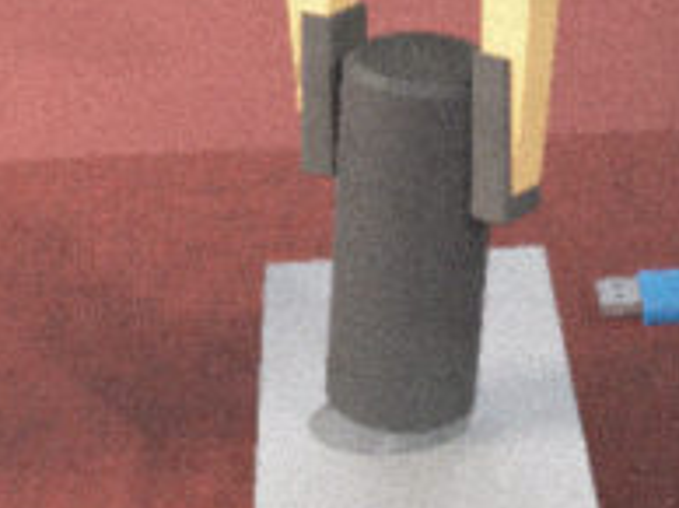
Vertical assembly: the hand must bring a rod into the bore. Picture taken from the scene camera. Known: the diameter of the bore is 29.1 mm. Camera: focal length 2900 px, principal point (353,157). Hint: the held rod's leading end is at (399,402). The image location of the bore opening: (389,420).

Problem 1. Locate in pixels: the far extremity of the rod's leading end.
(398,371)

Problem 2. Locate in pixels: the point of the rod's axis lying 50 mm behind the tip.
(418,143)

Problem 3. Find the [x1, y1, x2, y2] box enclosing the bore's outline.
[309, 387, 471, 455]

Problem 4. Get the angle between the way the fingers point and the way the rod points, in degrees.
4.5°

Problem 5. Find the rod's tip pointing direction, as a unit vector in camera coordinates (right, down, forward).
[-0.06, 0.91, 0.40]

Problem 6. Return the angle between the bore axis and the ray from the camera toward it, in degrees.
65.6°

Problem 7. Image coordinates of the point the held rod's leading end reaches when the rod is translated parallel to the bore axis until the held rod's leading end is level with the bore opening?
(401,421)

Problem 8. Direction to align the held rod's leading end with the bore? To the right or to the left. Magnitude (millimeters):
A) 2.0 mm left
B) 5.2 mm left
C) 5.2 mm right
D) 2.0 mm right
A

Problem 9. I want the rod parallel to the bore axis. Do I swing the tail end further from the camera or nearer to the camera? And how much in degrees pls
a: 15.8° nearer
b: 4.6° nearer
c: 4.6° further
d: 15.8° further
c

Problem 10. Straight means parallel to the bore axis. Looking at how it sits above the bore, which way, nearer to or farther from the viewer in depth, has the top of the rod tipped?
Toward the viewer

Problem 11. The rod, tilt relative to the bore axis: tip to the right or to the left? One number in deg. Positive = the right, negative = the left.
-7.0

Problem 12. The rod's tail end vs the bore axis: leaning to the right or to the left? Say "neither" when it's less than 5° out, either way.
Right
